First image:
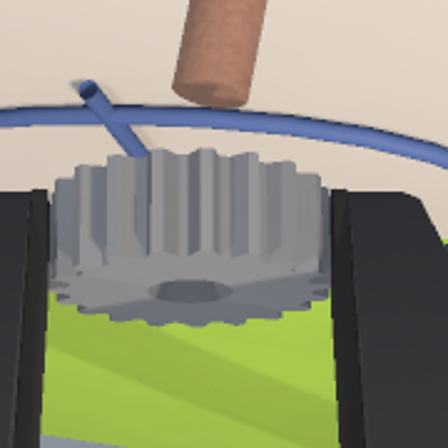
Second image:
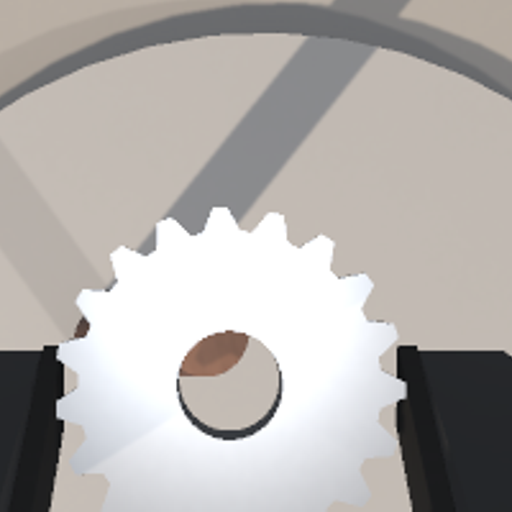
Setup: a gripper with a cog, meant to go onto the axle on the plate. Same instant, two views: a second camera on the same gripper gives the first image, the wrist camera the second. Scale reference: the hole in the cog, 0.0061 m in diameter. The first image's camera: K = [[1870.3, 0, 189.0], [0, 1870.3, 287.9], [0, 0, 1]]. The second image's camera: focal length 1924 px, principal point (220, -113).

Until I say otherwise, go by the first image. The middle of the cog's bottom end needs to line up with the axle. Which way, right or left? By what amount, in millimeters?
0.0 mm

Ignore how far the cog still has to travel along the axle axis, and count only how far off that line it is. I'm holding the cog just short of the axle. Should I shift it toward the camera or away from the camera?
I should shift it away from the camera.

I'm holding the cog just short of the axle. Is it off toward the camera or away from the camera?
It's off toward the camera.

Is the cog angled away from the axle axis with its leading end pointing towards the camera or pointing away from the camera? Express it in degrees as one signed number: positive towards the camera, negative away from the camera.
-2.8

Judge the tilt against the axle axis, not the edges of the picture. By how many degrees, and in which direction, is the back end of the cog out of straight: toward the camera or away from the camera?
2.8°, toward the camera

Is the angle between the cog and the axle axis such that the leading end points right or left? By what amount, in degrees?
Left, 10.6°

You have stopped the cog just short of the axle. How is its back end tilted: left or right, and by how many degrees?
Right, 10.6°
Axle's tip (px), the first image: (209, 94)
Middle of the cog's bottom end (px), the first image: (190, 195)
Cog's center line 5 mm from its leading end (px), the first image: (190, 262)
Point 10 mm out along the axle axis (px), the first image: (184, 220)
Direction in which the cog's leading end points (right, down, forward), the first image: [0.00, -0.96, 0.28]
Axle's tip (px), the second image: (206, 331)
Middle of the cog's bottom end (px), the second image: (229, 379)
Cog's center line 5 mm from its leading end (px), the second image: (229, 383)
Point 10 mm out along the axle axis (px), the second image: (235, 329)
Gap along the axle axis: 8.9 mm
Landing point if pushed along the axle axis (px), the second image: (203, 377)
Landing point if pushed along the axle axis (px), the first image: (213, 80)

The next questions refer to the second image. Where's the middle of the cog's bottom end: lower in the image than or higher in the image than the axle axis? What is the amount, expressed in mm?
Lower, 2.9 mm

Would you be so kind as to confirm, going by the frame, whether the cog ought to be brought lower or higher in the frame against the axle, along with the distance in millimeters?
Higher, 2.9 mm
